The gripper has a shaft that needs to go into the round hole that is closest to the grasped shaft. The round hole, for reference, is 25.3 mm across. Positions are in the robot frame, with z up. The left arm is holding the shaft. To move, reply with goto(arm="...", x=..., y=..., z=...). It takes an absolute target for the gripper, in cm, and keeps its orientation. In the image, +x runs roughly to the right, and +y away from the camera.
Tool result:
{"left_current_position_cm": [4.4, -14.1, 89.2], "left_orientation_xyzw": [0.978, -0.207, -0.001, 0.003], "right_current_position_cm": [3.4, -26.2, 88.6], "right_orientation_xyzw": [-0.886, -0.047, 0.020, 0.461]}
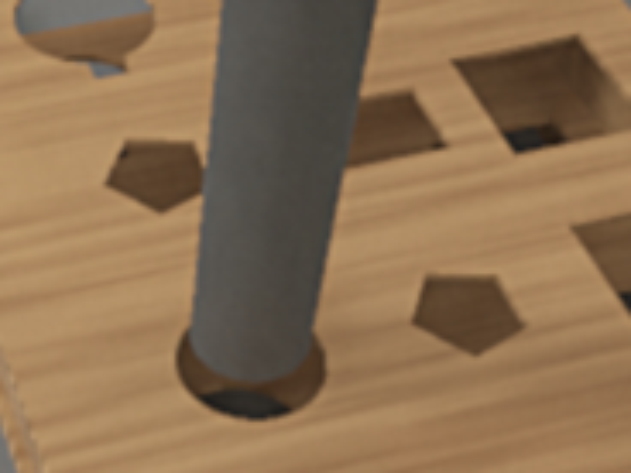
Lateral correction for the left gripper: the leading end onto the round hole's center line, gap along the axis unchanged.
goto(arm="left", x=4.5, y=-14.3, z=89.2)
